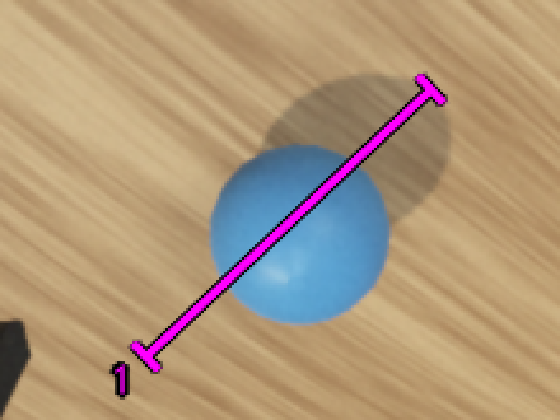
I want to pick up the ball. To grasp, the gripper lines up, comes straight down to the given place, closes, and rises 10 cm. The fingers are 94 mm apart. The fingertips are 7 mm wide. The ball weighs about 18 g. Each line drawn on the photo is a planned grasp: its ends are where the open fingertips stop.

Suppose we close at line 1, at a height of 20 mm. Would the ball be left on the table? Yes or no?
No
